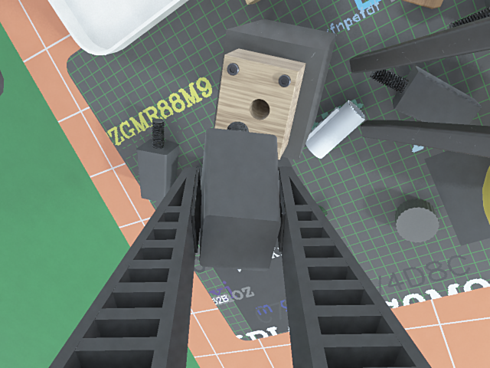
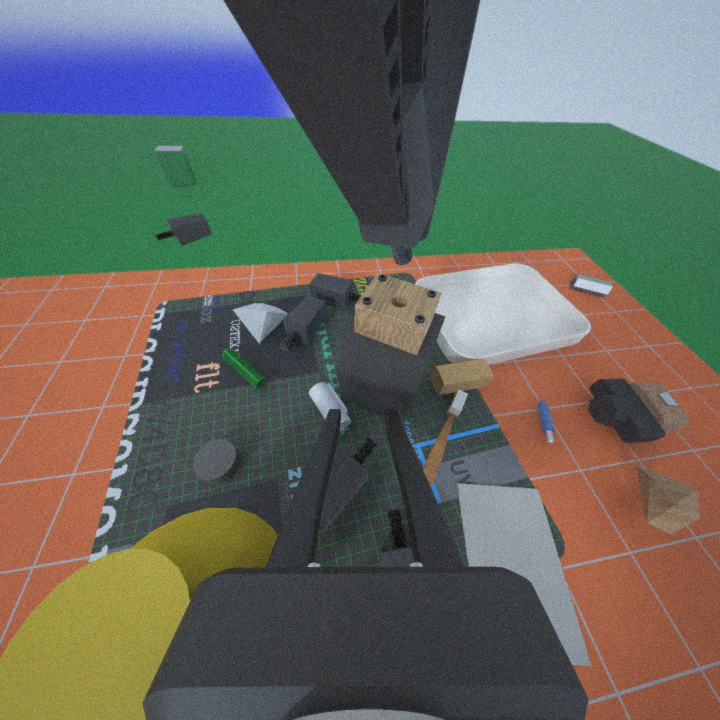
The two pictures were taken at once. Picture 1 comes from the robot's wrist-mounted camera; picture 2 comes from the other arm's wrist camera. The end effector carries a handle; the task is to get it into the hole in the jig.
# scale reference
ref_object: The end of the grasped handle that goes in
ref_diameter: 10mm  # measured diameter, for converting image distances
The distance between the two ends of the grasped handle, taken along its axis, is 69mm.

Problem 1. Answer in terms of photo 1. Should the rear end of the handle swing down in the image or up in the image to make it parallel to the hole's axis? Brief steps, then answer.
Leading end at x=237, y=130
50 mm back along its center line: x=238, y=205
If it were straight, that would be at x=196, y=174
The difference has a component of 30.4 px down in the image
At about 2.63 px/mm, that's 30.4 / 2.63 = 11.6 mm
Its rear end leans asin(11.6 / 50) = 13° that way, so its leading end points up in the image
=> up
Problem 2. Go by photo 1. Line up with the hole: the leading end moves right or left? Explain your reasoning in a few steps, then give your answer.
Leading end at x=237, y=130, hole at x=259, y=109
Gap along the axis ≈ 27.4 mm
Pushed straight in, it lands at x=252, y=114
Its miss has a component of 6.8 px left
Scale that way ≈ 1.96 px/mm
Offset = 6.8 / 1.96 = 3.5 mm
=> right
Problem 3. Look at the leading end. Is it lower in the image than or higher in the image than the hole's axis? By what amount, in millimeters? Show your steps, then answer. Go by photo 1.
Leading end at x=237, y=130, hole at x=259, y=109
Gap along the axis ≈ 27.4 mm
Pushed straight in, it lands at x=252, y=114
Its miss has a component of 5.3 px down in the image
Scale that way ≈ 1.98 px/mm
Offset = 5.3 / 1.98 = 2.7 mm
=> lower, 2.7 mm
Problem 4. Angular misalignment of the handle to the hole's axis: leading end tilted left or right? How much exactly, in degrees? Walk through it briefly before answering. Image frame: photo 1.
Leading end at x=237, y=130
50 mm back along its center line: x=238, y=205
If it were straight, that would be at x=196, y=174
The difference has a component of 38.0 px right
At about 2.79 px/mm, that's 38.0 / 2.79 = 13.6 mm
Its rear end leans asin(13.6 / 50) = 16° that way, so its leading end points left
=> left, 16°
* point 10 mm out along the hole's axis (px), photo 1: x=254, y=114
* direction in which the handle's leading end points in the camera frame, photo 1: [-0.02, -0.63, 0.78]
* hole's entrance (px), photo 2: x=399, y=301
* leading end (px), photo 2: x=403, y=258
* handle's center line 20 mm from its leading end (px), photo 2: x=398, y=228
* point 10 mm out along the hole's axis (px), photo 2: x=401, y=288
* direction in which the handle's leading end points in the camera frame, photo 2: [0.25, 0.39, 0.89]
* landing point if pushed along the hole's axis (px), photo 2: x=396, y=297
